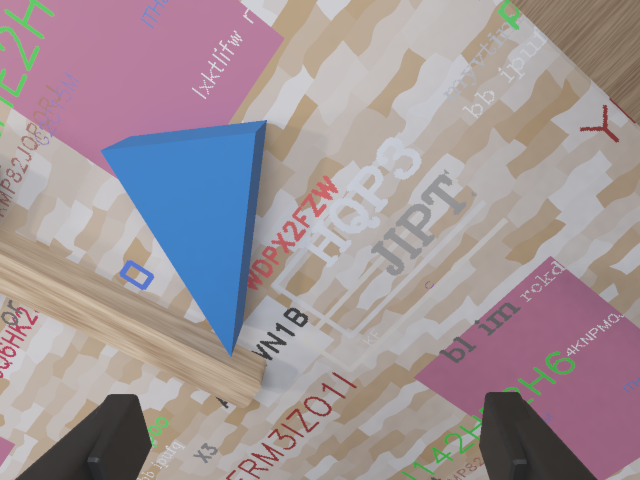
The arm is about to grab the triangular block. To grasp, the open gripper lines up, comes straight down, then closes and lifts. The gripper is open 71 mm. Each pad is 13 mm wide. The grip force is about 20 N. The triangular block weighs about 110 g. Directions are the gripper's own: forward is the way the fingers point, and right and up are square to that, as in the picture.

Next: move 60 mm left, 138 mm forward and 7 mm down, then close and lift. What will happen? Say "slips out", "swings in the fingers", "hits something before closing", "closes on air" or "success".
success
